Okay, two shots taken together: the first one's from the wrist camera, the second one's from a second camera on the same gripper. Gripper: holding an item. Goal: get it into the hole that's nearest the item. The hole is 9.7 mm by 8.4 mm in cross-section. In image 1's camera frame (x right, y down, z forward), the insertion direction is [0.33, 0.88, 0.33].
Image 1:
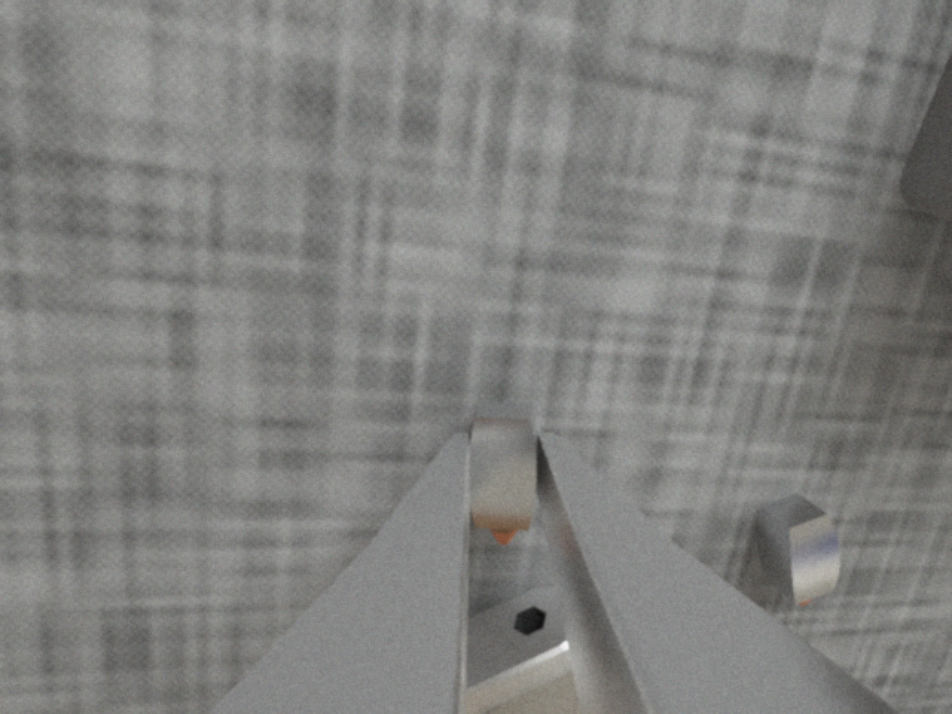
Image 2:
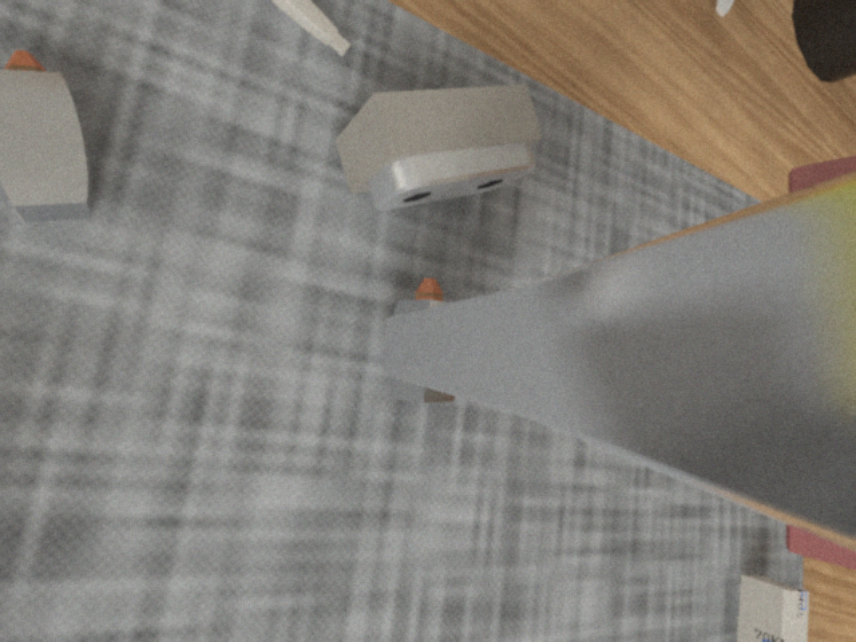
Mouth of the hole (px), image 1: (529, 620)
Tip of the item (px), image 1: (503, 541)
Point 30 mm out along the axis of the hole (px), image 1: (494, 534)
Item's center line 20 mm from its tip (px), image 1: (504, 470)
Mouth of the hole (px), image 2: (417, 197)
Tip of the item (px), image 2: (430, 279)
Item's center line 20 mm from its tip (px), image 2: (426, 345)
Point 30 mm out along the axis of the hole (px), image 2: (445, 295)
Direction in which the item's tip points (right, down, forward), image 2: [0.06, -1.00, 0.07]
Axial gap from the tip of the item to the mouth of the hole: 24.0 mm
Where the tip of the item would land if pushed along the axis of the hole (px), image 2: (407, 201)
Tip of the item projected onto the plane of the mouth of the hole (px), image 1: (530, 608)

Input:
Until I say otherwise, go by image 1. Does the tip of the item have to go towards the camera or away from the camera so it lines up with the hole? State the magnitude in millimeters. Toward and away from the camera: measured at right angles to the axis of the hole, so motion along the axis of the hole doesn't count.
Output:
3.7 mm towards

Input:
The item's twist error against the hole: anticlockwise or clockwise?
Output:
The twist error is clockwise.

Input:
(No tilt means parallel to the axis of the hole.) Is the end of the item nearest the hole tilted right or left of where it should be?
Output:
left

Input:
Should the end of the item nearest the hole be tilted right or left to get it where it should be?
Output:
right

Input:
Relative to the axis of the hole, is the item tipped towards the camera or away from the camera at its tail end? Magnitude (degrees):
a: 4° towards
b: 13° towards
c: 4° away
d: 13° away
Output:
c

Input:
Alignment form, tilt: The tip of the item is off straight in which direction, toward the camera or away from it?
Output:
The tip is off straight by 4° toward the camera.
